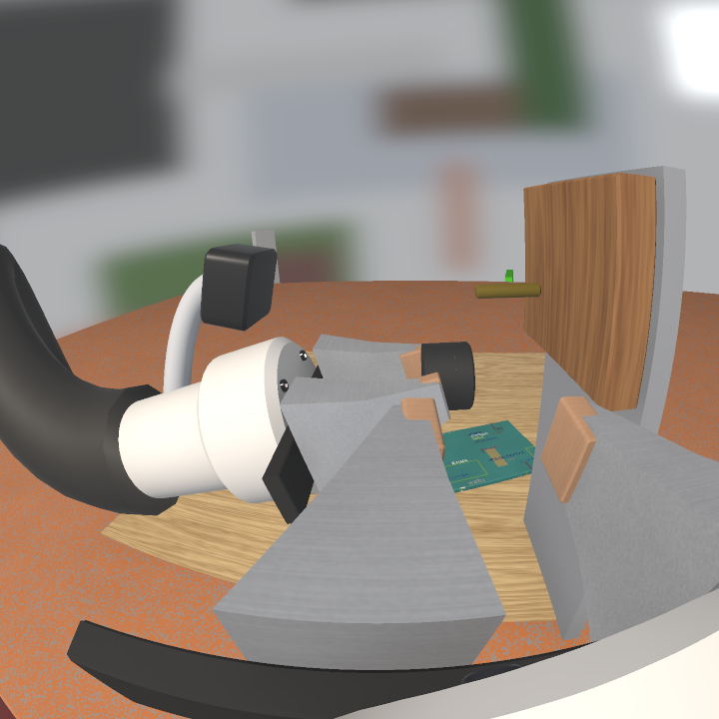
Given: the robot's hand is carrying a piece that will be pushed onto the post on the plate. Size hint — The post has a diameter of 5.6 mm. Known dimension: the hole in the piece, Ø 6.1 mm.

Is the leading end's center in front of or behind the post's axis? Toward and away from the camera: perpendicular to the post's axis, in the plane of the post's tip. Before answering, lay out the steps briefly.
Leading end at (469, 375), post at (475, 291)
Gap along the axis ≈ 2.2 mm
Pushed straight on, it lands at (474, 375)
Its miss has a component of 5.2 px away from the viewer
Scale that way ≈ 0.45 px/mm
Offset = 5.2 / 0.45 = 11.6 mm
Final answer: behind
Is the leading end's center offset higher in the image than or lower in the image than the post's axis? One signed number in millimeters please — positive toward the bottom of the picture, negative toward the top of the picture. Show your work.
Leading end at (469, 375), post at (475, 291)
Gap along the axis ≈ 2.2 mm
Pushed straight on, it lands at (474, 375)
Its miss has a component of 83.4 px toward the bottom of the picture
Scale that way ≈ 2.52 px/mm
Offset = 83.4 / 2.52 = 33.1 mm
Final answer: 33.1
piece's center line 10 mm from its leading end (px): (445, 376)
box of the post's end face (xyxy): [474, 286, 476, 296]
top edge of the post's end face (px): (475, 286)
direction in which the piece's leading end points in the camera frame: [1.00, -0.05, -0.07]
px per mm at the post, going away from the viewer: 0.5
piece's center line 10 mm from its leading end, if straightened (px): (445, 376)
